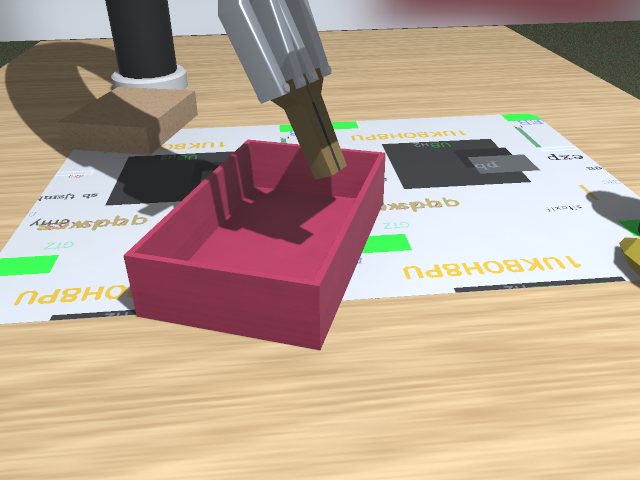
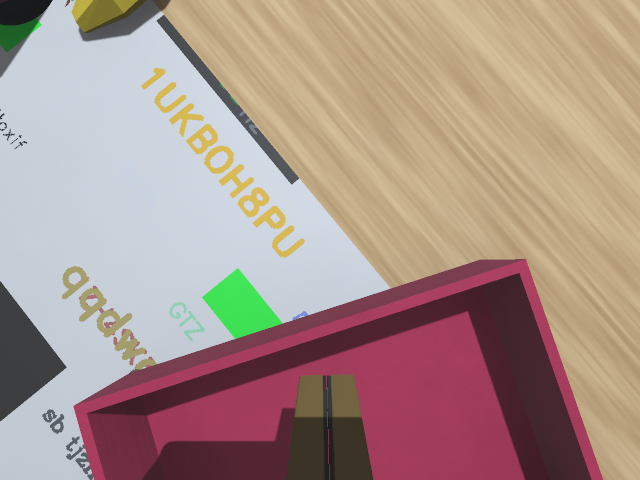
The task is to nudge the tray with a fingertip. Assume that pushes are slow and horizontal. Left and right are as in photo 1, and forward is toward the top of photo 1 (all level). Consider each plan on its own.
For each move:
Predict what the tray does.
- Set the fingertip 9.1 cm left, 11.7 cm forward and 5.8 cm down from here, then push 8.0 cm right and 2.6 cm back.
It slides, and turns clockwise by about 25° (seen from above).
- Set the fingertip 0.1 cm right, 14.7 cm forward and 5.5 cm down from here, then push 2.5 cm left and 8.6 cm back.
It slides along with almost no turn.
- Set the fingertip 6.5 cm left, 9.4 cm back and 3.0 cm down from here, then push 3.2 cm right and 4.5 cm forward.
It slides, and turns counterclockwise by about 5° (seen from above).
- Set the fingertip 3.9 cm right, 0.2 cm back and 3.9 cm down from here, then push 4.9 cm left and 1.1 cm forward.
It slides along with almost no turn.
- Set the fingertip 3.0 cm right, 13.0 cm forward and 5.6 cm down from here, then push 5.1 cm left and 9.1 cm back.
It slides along with almost no turn.
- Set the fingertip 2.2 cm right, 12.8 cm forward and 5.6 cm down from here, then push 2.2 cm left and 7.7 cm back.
It slides, and turns clockwise by about 10° (seen from above).
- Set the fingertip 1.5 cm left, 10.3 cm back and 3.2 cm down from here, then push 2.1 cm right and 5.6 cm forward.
It slides, and turns counterclockwise by about 15° (seen from above).
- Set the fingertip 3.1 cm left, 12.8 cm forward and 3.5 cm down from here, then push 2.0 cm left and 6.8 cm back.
It slides, and turns counterclockwise by about 10° (seen from above).
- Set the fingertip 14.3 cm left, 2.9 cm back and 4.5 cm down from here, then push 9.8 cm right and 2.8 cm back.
It slides, and turns counterclockwise by about 30° (seen from above).
